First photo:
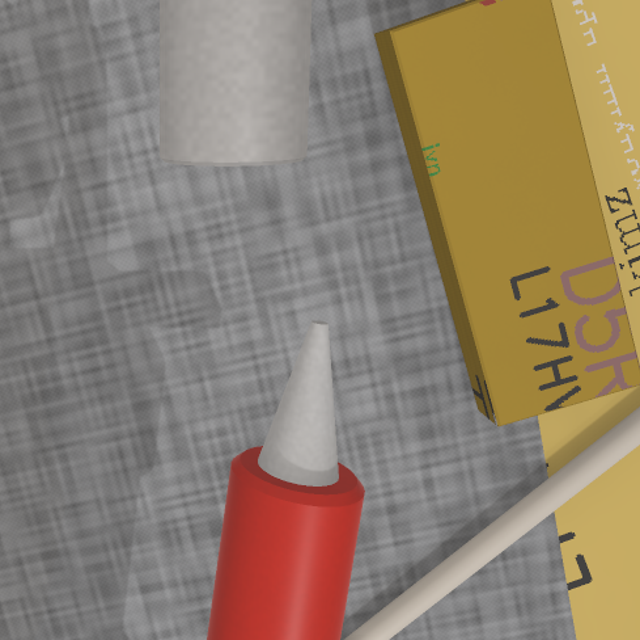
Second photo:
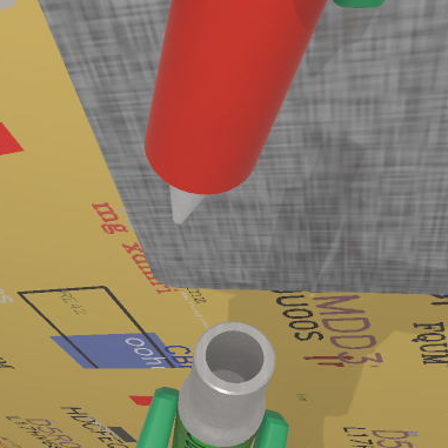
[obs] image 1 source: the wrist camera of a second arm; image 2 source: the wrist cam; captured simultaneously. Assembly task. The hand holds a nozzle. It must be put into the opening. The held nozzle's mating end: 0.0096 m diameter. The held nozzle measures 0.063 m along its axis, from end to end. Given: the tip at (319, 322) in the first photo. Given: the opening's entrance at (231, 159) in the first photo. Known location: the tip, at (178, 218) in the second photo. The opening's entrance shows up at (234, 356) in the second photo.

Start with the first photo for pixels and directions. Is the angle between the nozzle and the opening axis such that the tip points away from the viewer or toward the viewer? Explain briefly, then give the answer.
Tip at (319, 322)
30 mm back along its center line: (284, 555)
If it were straight, that would be at (311, 553)
The difference has a component of 6.8 px toward the viewer
At about 4.23 px/mm, that's 6.8 / 4.23 = 1.6 mm
Its back end leans asin(1.6 / 30) = 3° that way, so its tip points away from the viewer
Answer: away
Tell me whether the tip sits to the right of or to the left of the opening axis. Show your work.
Tip at (319, 322), opening at (231, 159)
Gap along the axis ≈ 20.8 mm
Pushed straight in, it lands at (326, 147)
Its miss has a component of 93.4 px to the right
Scale that way ≈ 9.68 px/mm
Offset = 93.4 / 9.68 = 9.6 mm
Answer: right
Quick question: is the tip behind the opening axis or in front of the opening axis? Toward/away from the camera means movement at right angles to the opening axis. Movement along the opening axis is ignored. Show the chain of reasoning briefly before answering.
The first photo: tip at (319, 322), opening at (231, 159)
The second photo: tip at (178, 218), opening at (234, 356)
Let g be the gap along the axis, d the offset away from the first photo's camera, and s the offset to the right in the first photo
s ≈ 9.6 mm
In the first photo it looks 19.3 mm out along the axis: 1.0 g - 0.09 d = 19.3
In the second photo it looks 19.3 mm out along the axis: 0.41 g + 0.86 d - 0.31 s = 19.3
Solving: g = 20.7 mm, d = 16.0 mm
Answer: behind
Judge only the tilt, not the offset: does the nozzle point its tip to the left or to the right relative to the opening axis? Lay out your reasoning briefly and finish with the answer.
Tip at (319, 322)
30 mm back along its center line: (284, 555)
If it were straight, that would be at (311, 553)
The difference has a component of 27.7 px to the left
At about 8.38 px/mm, that's 27.7 / 8.38 = 3.3 mm
Its back end leans asin(3.3 / 30) = 6° that way, so its tip points to the right
Answer: right
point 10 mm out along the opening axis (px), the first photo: (230, 258)
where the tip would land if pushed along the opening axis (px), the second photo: (173, 280)
